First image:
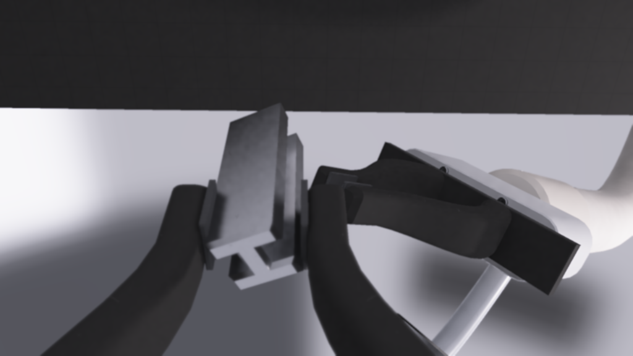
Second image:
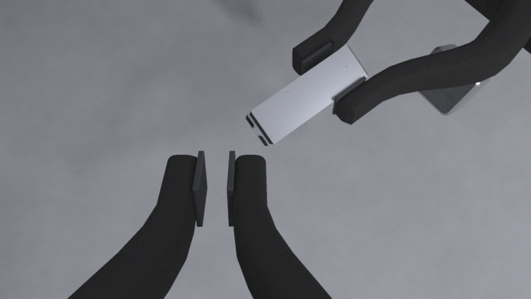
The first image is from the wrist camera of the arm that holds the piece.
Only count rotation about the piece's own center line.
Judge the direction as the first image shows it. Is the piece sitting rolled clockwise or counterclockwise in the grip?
counterclockwise

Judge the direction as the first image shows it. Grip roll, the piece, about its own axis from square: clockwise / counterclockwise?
counterclockwise
